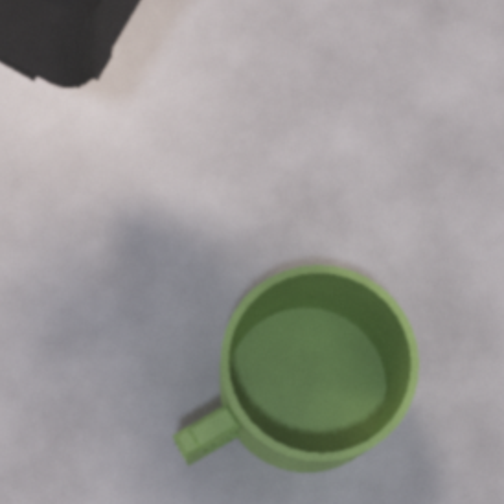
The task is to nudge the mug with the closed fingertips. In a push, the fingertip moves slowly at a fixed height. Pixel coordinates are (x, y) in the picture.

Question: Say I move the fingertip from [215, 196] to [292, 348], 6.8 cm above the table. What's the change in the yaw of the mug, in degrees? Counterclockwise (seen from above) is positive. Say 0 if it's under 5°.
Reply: 0
